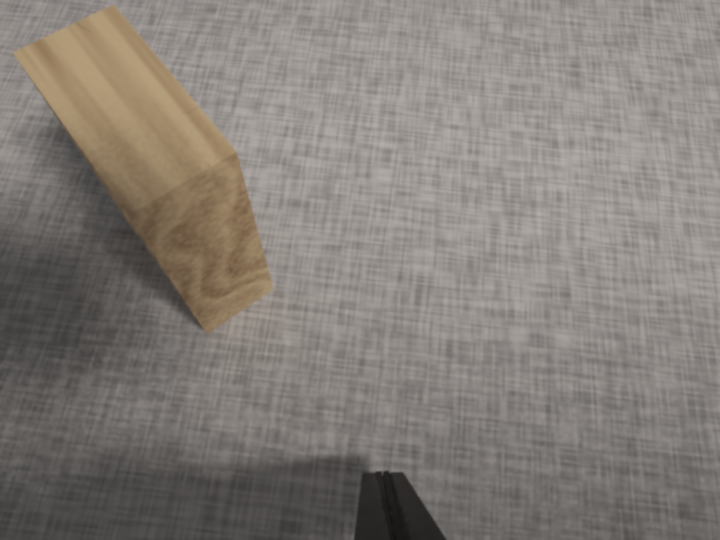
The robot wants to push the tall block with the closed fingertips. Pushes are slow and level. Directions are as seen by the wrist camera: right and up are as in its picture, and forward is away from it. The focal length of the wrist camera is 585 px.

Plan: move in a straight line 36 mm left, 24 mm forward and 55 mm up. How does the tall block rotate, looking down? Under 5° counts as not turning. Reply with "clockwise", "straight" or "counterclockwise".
counterclockwise
